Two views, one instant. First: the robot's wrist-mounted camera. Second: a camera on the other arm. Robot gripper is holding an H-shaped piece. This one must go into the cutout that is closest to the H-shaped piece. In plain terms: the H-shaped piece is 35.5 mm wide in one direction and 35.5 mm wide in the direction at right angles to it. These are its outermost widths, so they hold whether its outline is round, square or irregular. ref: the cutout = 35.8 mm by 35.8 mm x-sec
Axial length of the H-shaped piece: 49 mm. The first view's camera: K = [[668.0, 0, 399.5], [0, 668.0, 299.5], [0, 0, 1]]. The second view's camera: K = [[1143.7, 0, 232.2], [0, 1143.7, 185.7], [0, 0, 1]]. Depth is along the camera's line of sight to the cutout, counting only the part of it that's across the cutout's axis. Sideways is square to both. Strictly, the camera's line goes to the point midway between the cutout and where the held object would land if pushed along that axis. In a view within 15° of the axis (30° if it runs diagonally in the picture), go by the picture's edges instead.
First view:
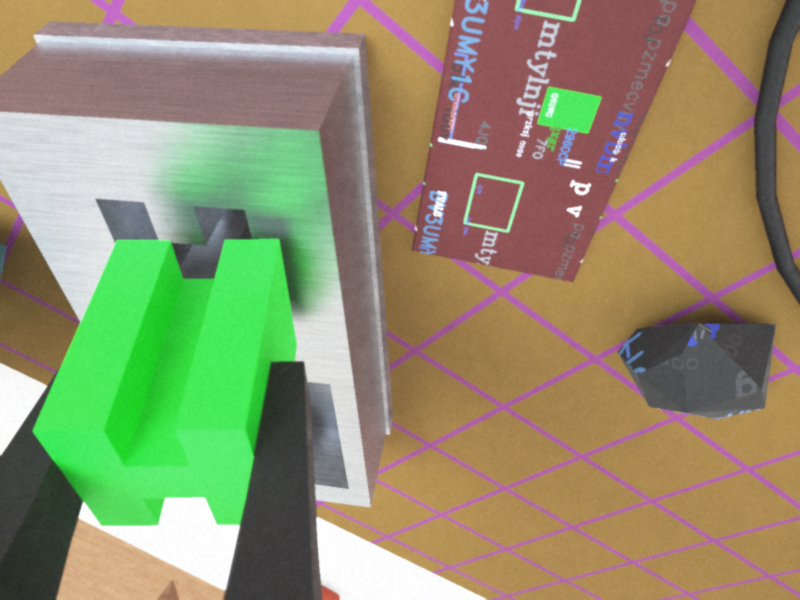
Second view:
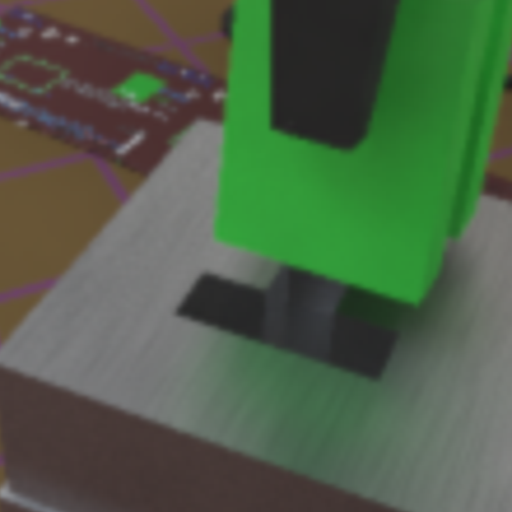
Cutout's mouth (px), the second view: [311, 280]
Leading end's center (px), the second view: [350, 225]
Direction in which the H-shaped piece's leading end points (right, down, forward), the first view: [-0.01, -0.72, 0.70]
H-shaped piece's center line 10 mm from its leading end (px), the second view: [358, 174]

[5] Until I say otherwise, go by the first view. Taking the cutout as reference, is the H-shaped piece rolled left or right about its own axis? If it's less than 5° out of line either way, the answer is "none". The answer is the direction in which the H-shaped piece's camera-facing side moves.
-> none

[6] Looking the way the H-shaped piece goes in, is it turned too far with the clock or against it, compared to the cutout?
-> With it
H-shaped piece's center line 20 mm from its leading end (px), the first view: [197, 362]
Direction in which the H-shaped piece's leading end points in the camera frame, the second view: [-0.09, 0.88, 0.46]

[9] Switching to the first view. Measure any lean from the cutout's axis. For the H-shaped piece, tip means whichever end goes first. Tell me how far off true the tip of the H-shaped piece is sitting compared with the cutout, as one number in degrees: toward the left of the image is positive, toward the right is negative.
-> 8°

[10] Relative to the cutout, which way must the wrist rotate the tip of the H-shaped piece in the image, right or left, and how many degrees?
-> Right, 8 degrees
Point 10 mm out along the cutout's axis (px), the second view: [315, 235]
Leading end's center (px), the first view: [214, 296]
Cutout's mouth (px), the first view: [189, 262]
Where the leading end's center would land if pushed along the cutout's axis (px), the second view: [346, 258]

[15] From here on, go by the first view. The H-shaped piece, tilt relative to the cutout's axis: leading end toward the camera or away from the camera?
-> Away
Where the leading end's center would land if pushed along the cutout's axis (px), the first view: [224, 275]
